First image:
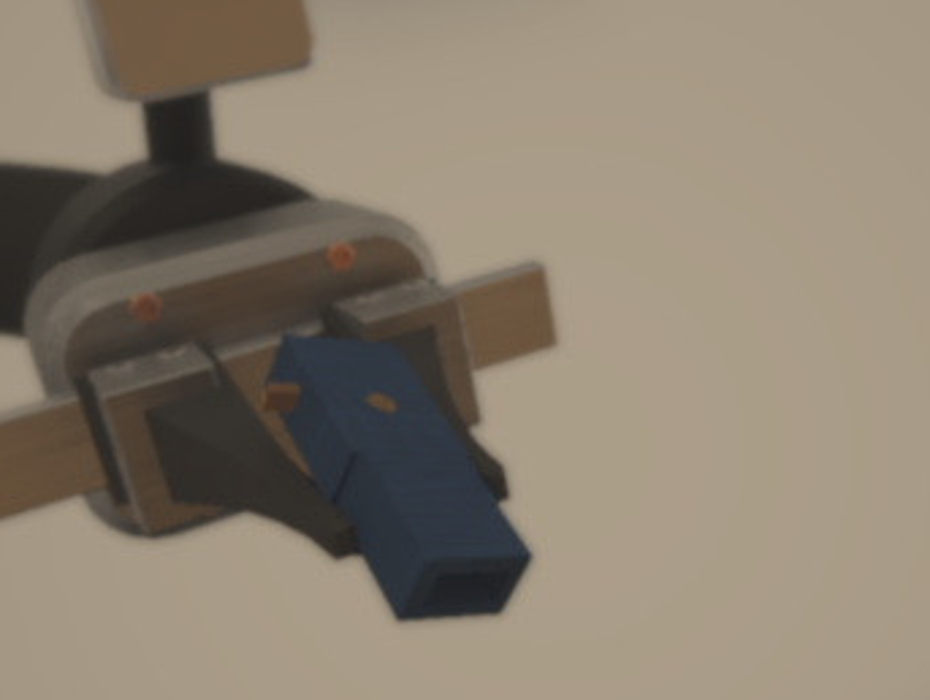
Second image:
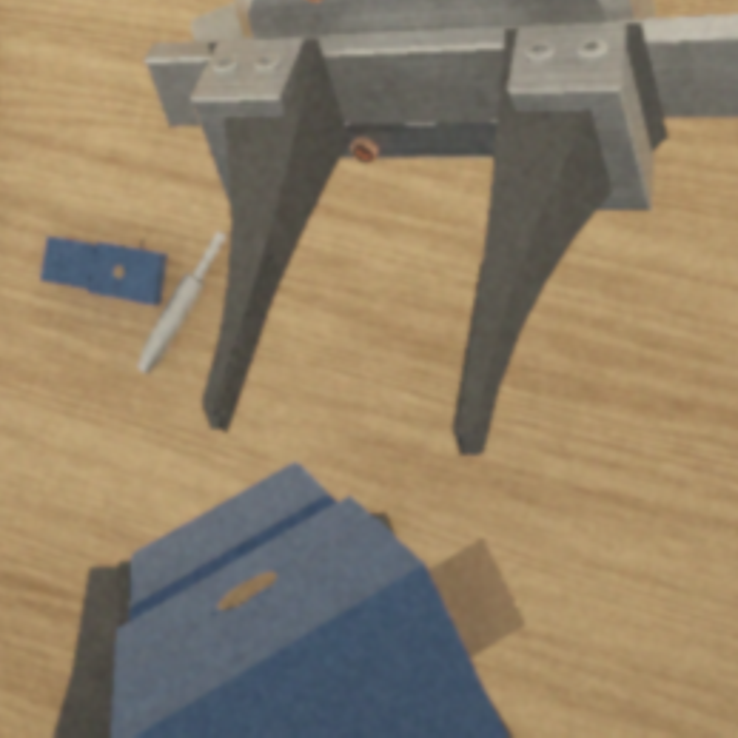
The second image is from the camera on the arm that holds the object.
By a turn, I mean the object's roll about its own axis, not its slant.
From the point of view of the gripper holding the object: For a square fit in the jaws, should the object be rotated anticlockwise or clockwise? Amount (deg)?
Clockwise, 25 degrees

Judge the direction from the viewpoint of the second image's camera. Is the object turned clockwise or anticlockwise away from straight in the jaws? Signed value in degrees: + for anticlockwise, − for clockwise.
25

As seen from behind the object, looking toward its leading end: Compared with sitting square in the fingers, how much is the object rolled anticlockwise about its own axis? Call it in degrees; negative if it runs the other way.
25

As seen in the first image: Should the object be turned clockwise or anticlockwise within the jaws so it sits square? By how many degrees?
Anticlockwise, 25 degrees

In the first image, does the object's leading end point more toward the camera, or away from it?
Toward
